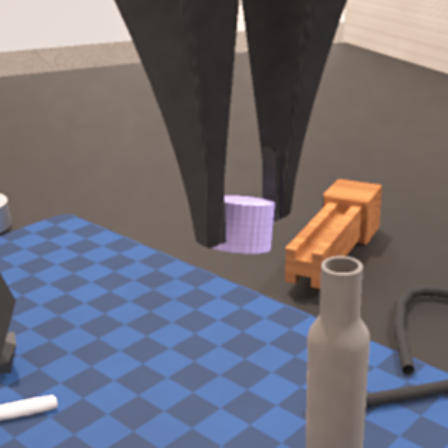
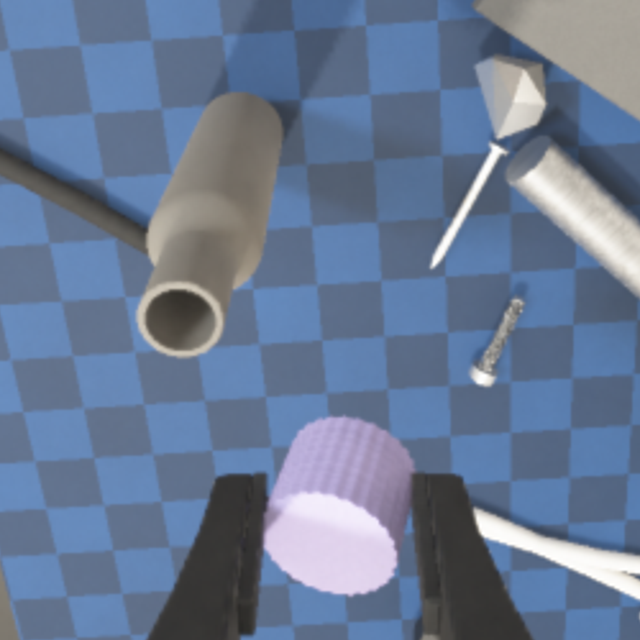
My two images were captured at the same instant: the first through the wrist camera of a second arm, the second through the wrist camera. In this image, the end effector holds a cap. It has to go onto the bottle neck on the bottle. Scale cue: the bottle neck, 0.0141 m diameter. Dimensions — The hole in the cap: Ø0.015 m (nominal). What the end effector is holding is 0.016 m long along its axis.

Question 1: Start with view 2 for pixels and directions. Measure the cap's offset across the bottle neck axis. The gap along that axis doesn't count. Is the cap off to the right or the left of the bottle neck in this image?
The right
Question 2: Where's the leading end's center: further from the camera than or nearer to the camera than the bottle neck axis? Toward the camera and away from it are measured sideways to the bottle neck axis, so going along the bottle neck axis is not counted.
further
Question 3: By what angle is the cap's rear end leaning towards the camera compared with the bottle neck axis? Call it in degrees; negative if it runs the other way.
-9
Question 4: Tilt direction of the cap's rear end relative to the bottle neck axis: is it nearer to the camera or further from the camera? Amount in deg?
9° further
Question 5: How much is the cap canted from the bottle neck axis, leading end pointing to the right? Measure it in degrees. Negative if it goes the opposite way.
14
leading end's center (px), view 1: (238, 246)
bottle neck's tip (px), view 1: (341, 265)
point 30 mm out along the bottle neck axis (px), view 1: (345, 182)
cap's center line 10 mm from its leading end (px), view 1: (241, 217)
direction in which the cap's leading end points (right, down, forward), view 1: [-0.09, 0.97, 0.21]
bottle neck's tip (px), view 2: (180, 320)
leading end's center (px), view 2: (352, 466)
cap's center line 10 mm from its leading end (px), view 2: (337, 515)
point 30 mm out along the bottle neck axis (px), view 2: (142, 439)
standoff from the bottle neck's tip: 10 mm
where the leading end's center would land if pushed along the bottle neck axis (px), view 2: (352, 428)
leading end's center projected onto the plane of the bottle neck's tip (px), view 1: (239, 272)
